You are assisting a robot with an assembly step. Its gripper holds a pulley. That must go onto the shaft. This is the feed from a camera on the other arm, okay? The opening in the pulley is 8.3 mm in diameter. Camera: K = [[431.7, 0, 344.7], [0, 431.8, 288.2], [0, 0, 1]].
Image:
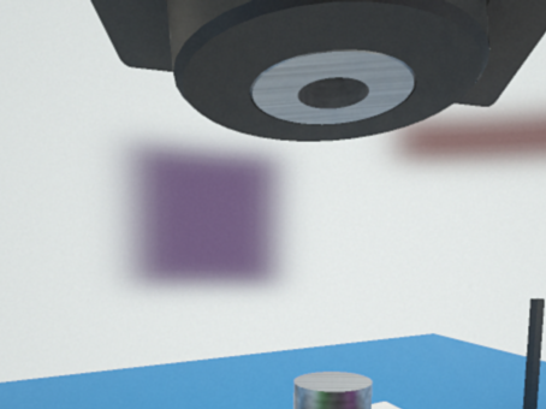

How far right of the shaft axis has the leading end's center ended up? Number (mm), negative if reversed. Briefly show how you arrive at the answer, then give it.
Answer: Leading end at (333, 94), shaft at (333, 380)
Gap along the axis ≈ 31.6 mm
Pushed straight on, it lands at (328, 366)
Its miss has a component of 4.6 px left
Scale that way ≈ 9.05 px/mm
Offset = 4.6 / 9.05 = 0.5 mm
=> -0.5
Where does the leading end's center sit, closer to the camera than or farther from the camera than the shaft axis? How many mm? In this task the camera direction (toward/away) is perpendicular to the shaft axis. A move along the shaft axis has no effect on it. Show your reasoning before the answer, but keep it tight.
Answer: Leading end at (333, 94), shaft at (333, 380)
Gap along the axis ≈ 31.6 mm
Pushed straight on, it lands at (328, 366)
Its miss has a component of 14.2 px farther from the camera
Scale that way ≈ 2.12 px/mm
Offset = 14.2 / 2.12 = 6.7 mm
=> farther, 6.7 mm
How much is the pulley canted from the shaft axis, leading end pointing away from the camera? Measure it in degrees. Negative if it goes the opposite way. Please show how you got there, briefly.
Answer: Leading end at (333, 94)
10 mm back along its center line: (326, 7)
If it were straight, that would be at (335, 5)
The difference has a component of 1.3 px farther from the camera
At about 5.35 px/mm, that's 1.3 / 5.35 = 0.2 mm
Its back end leans asin(0.2 / 10) = 1° that way, so its leading end points closer to the camera
=> -1
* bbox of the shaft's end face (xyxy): [293, 371, 372, 391]
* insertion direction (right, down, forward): [-0.02, 1.00, 0.04]
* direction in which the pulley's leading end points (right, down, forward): [0.08, 1.00, 0.02]
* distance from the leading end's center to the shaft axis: 6.7 mm
